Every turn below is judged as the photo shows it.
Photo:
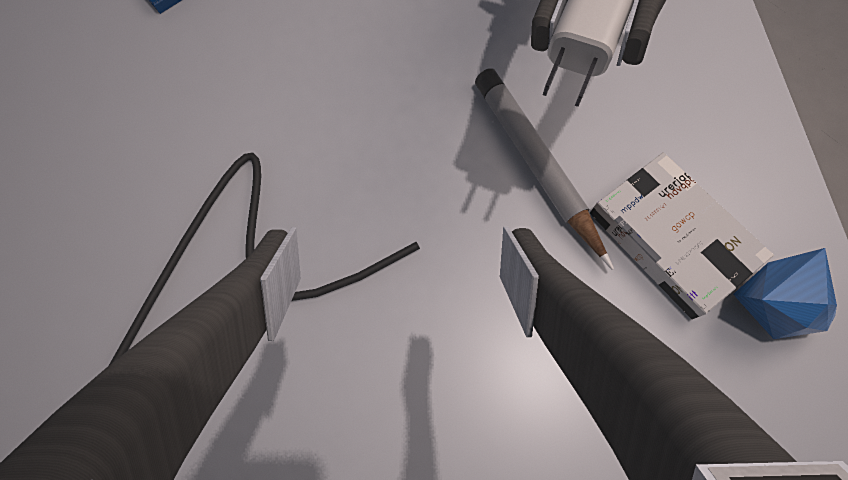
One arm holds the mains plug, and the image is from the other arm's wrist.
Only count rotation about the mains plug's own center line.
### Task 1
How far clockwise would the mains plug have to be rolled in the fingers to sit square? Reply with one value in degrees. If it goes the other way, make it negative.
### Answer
-8
